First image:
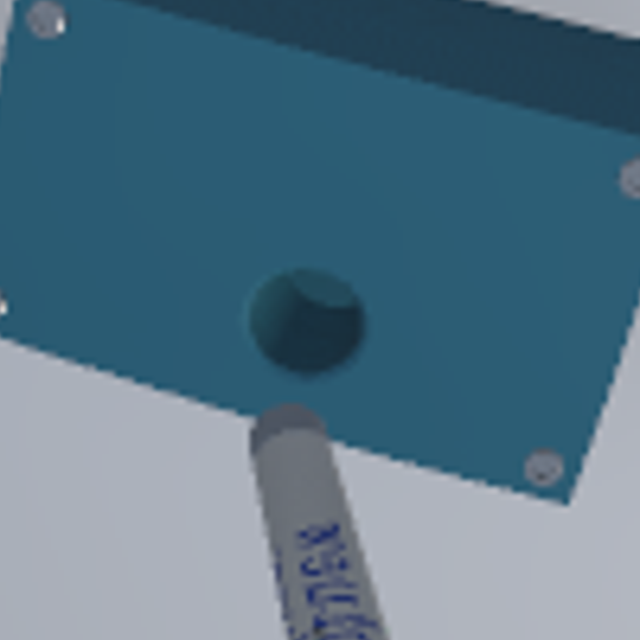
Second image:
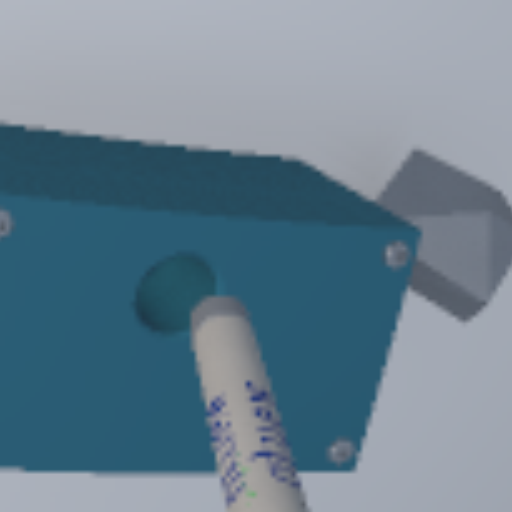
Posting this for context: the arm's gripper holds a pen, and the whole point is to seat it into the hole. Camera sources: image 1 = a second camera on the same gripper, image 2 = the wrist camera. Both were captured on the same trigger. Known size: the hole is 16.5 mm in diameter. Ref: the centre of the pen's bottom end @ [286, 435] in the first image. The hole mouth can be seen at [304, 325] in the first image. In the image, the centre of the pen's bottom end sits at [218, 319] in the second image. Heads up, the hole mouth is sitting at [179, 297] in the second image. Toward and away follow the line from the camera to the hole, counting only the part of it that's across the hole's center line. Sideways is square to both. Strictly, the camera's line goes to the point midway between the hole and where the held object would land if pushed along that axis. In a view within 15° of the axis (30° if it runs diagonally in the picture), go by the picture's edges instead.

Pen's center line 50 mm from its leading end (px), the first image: [336, 635]
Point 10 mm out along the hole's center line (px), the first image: [290, 352]
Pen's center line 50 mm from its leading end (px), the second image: [256, 467]
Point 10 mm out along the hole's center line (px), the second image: [199, 316]
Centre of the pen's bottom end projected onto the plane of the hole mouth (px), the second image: [168, 271]
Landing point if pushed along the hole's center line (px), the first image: [318, 362]
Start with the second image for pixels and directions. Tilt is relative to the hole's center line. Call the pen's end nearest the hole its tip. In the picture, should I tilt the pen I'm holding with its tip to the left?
Yes
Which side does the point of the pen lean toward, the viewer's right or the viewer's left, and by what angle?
The viewer's right, 14°
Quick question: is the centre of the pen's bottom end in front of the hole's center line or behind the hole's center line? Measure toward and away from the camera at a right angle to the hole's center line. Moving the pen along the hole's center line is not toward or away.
In front
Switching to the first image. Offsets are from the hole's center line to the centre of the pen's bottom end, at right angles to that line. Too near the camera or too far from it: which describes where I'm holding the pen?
Too far from it.
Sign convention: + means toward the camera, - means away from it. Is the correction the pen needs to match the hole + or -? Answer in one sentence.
The correction is +.
